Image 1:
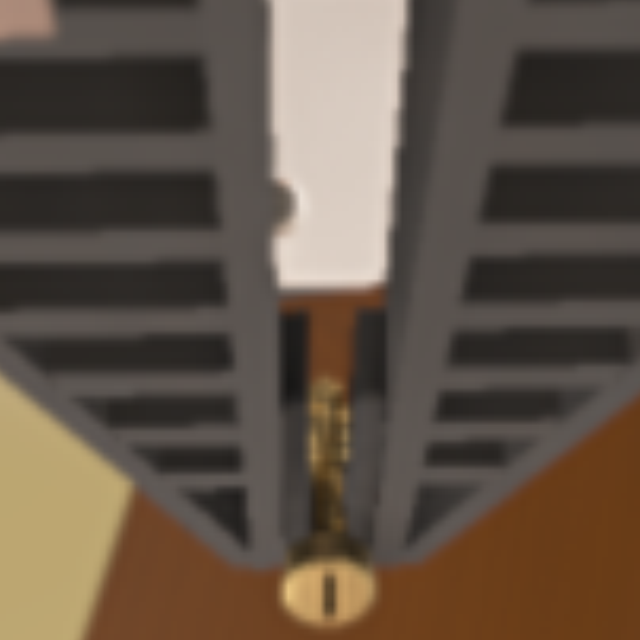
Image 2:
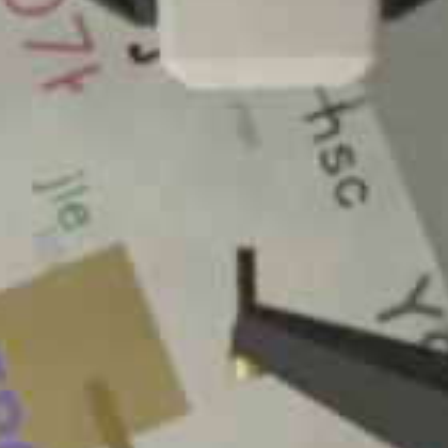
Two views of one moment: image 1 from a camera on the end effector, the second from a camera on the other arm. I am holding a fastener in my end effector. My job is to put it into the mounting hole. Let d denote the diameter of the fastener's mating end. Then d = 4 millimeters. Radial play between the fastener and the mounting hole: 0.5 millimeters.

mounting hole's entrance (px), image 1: (274,208)
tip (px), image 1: (322,398)
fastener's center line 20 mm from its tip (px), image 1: (328,565)
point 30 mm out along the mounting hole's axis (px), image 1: (279,426)
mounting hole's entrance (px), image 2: (231,82)
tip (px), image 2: (245,247)
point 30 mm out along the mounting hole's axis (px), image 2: (236,258)
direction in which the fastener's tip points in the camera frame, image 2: [-0.02, -0.99, -0.16]
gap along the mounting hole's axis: 28 mm
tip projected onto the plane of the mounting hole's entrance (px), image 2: (241,83)
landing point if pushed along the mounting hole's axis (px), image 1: (314,191)
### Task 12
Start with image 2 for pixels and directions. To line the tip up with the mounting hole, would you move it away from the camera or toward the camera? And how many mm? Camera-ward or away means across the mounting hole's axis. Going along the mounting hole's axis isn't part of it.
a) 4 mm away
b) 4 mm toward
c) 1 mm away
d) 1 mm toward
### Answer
b
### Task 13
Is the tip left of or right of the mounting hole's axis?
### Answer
right
